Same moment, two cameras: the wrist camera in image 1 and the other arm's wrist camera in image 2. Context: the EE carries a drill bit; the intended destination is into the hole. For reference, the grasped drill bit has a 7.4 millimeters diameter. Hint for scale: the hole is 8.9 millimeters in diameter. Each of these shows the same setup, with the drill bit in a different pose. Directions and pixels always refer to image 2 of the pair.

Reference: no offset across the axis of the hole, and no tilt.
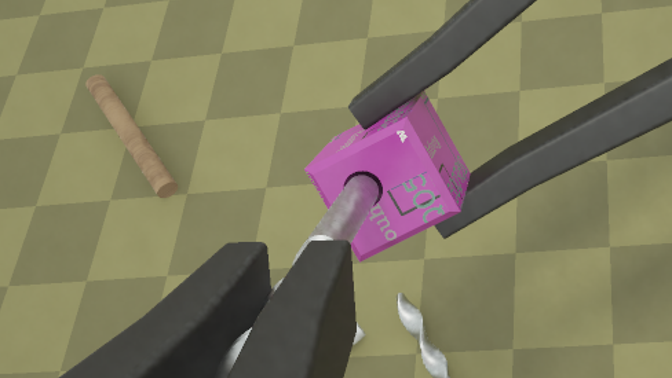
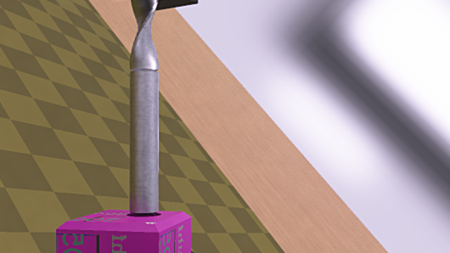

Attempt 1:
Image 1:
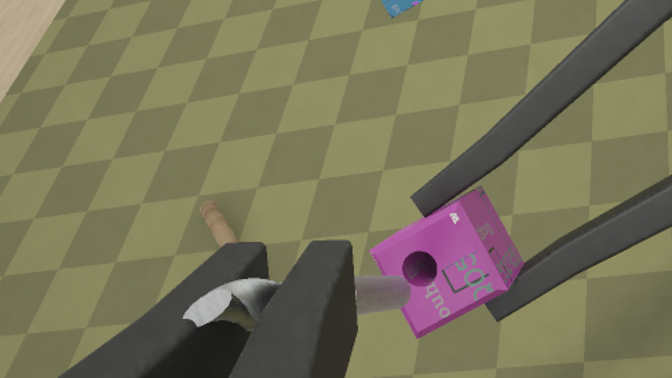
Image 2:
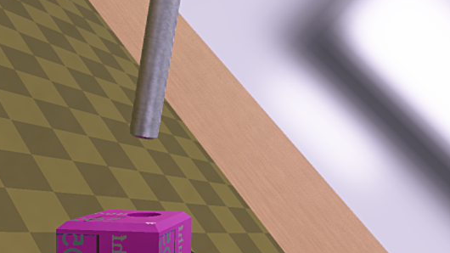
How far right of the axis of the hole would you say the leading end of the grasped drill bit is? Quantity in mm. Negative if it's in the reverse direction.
0

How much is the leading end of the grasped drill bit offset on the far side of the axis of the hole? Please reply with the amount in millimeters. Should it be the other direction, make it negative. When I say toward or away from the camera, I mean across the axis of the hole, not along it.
0

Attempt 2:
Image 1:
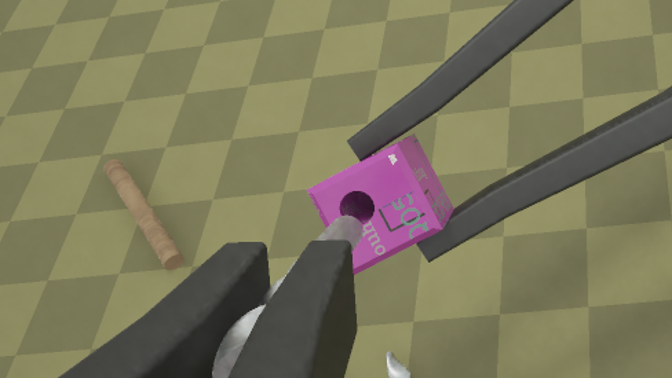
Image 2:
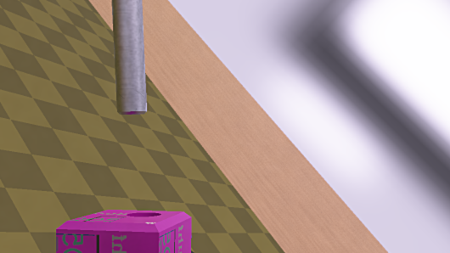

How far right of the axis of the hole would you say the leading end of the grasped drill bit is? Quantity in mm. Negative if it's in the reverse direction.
-3

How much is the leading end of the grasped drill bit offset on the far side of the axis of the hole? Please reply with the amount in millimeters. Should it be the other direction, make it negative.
-2

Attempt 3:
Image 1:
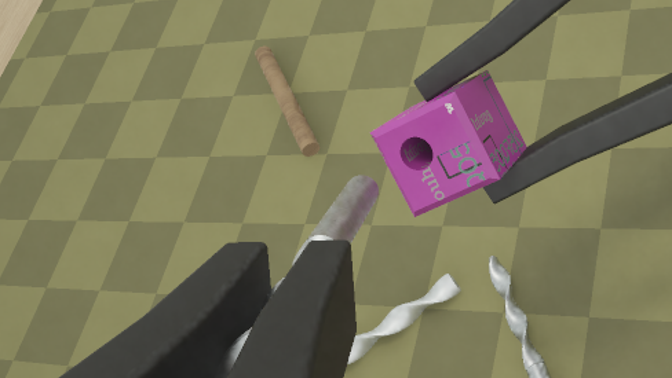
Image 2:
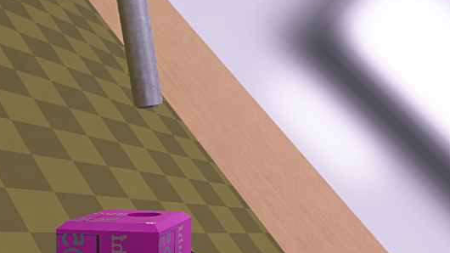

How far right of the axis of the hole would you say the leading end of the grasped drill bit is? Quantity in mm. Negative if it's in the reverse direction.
1

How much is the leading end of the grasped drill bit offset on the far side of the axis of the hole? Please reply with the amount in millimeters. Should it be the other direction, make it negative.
1
